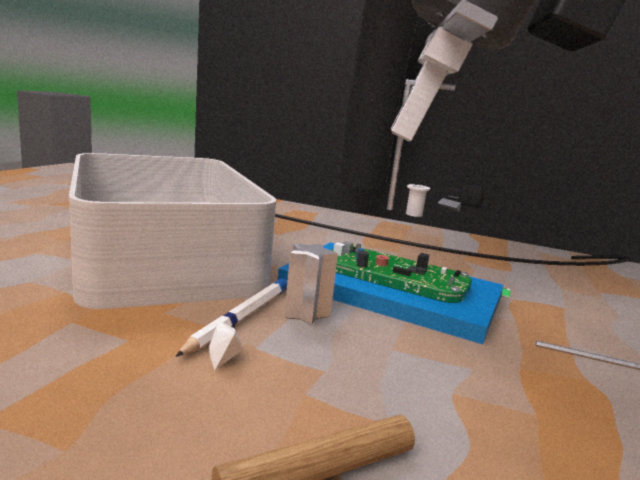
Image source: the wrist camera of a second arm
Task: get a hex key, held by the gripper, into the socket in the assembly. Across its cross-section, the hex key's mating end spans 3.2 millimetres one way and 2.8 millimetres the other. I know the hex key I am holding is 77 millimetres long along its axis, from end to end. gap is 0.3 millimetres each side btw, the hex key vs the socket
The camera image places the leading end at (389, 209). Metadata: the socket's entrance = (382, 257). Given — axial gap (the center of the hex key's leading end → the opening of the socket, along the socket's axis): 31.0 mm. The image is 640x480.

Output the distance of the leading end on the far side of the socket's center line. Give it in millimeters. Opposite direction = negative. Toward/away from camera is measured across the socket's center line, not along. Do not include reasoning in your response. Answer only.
0.4

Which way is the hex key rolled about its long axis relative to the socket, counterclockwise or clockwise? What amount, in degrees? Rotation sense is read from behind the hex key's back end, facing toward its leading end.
Can't tell exactly from this view: probably between 39 deg clockwise and 50 deg counterclockwise. A closer look or another angle would help.

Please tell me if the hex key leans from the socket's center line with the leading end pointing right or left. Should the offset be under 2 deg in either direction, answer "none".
none

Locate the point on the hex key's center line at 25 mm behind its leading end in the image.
(395, 169)

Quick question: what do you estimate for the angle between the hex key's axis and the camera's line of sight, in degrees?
78

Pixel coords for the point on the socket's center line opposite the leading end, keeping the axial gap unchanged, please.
(389, 209)

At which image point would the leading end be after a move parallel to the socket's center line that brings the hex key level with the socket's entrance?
(382, 256)

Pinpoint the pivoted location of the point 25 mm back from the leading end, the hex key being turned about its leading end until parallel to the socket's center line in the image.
(395, 169)
